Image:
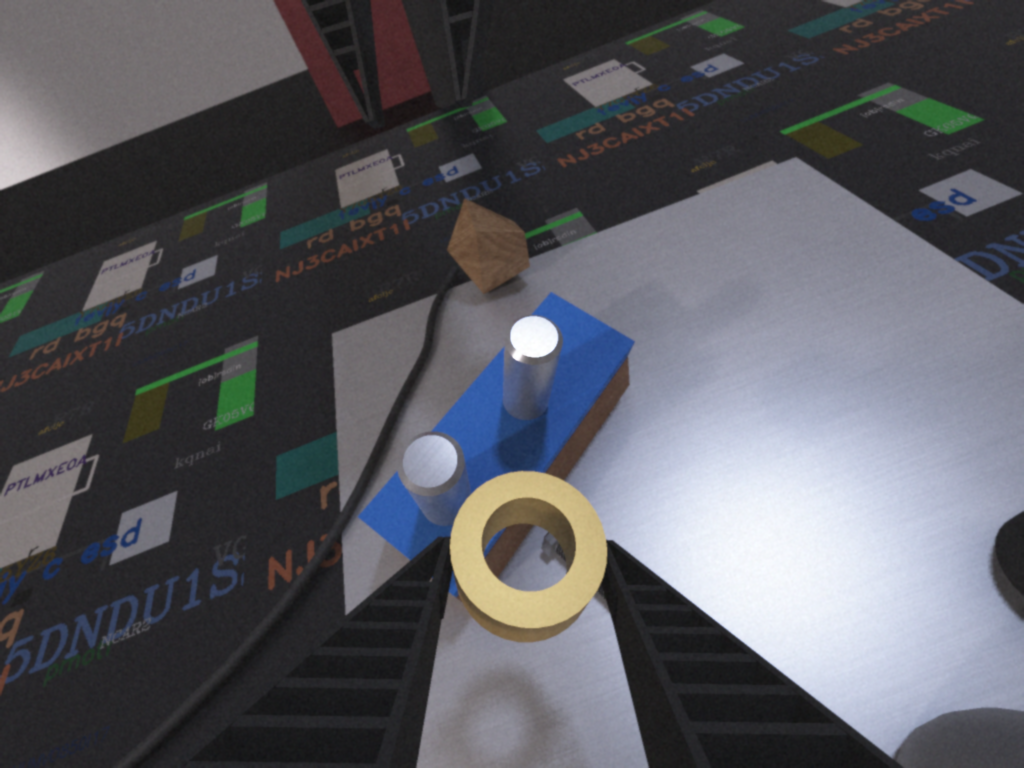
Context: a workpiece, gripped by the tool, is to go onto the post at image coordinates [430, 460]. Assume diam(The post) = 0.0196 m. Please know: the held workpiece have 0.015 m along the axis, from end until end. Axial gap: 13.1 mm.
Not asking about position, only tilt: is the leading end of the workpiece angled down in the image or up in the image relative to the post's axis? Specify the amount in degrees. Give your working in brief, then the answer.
Leading end at (524, 564)
10 mm back along its center line: (527, 550)
If it were straight, that would be at (526, 559)
The difference has a component of 9.7 px up in the image
At about 4.78 px/mm, that's 9.7 / 4.78 = 2.0 mm
Its rear end leans asin(2.0 / 10) = 12° that way, so its leading end points down in the image
So: 12° down

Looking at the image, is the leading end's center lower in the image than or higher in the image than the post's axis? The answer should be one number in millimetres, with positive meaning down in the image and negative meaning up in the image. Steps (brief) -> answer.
Leading end at (524, 564), post at (430, 460)
Gap along the axis ≈ 13.1 mm
Pushed straight on, it lands at (521, 569)
Its miss has a component of 108.0 px down in the image
Scale that way ≈ 3.68 px/mm
Offset = 108.0 / 3.68 = 29.3 mm
So: 29.3
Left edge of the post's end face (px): (403, 460)
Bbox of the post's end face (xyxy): [403, 435, 457, 487]
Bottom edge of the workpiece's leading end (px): (526, 642)
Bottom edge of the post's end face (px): (428, 487)
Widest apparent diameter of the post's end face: 55 px
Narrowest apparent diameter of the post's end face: 51 px
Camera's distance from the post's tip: 14.1 cm
